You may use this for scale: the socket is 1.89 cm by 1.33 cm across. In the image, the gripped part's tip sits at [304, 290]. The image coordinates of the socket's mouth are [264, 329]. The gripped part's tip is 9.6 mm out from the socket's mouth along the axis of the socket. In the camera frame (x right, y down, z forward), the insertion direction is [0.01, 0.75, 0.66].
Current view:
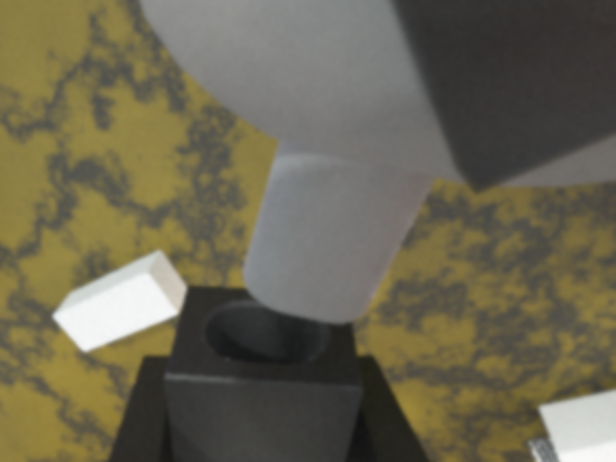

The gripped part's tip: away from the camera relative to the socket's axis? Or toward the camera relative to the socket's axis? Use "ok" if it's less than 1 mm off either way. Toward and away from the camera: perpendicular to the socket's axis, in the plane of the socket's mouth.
toward
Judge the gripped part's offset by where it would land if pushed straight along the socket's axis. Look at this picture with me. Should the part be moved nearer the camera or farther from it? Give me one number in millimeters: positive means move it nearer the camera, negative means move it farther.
-1.8 mm
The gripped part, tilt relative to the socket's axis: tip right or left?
left
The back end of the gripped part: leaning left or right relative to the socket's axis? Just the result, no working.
right
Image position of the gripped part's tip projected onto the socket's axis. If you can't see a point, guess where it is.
[267, 280]
